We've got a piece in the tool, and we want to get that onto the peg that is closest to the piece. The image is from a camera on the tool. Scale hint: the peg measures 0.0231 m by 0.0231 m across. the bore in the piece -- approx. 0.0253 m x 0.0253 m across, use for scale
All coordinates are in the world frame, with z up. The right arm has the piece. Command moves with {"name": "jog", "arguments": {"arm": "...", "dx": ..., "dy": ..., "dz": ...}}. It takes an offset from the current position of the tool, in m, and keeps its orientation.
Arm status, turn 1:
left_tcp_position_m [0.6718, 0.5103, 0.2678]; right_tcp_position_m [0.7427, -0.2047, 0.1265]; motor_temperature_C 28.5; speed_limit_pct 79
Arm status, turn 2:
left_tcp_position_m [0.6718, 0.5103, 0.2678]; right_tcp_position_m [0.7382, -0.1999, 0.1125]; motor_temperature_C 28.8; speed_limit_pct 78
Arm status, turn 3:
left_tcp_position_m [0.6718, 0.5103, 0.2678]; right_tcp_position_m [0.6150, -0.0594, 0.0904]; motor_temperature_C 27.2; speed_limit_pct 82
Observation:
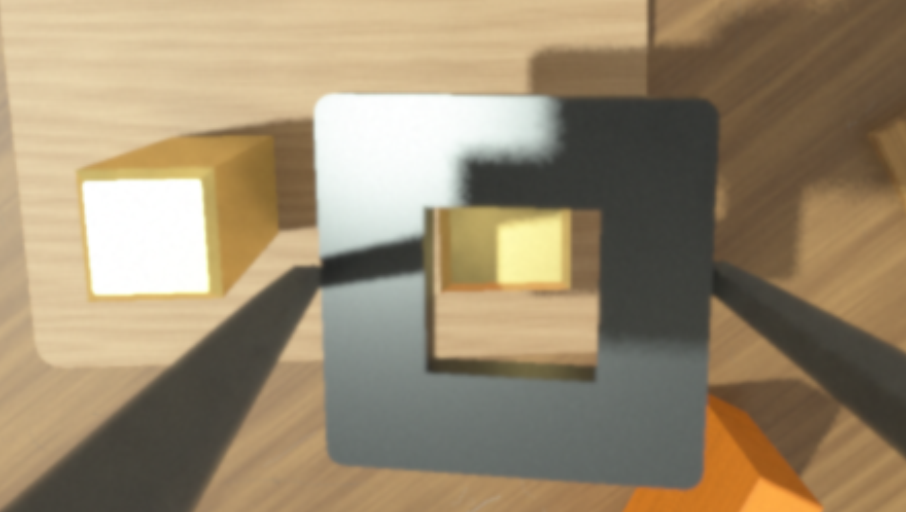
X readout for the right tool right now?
0.6150

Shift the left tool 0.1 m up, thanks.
{"name": "jog", "arguments": {"arm": "left", "dx": 0.0000, "dy": 0.0000, "dz": 0.1000}}
